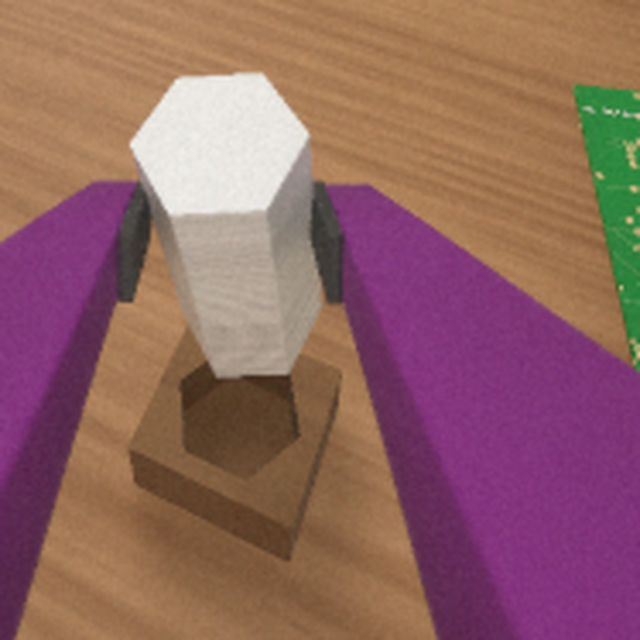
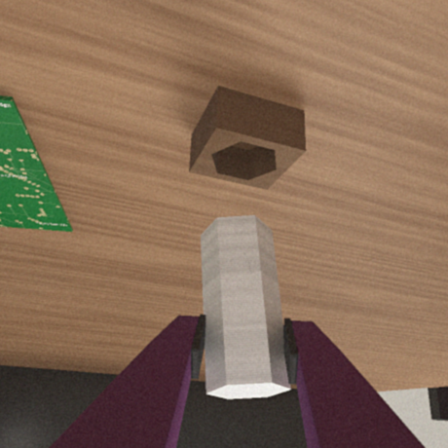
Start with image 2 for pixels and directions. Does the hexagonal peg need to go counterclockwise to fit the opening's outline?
No
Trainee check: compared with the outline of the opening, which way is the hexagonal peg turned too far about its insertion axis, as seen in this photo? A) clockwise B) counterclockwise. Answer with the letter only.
B
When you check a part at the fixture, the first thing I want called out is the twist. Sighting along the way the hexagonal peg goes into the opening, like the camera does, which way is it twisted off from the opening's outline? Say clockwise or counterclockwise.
counterclockwise
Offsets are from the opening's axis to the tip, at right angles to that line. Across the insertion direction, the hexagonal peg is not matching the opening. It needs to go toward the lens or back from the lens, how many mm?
Toward the lens, 5 mm.
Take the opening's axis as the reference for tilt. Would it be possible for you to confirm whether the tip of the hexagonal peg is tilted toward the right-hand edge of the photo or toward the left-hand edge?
It is tilted toward the left-hand edge.
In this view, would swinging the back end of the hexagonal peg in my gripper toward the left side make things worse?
No
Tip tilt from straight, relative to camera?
5.7° away from the camera.
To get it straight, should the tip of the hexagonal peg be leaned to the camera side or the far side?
Lean it 5.7° to the camera side.
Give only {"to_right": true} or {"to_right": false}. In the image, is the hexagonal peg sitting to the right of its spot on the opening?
{"to_right": false}
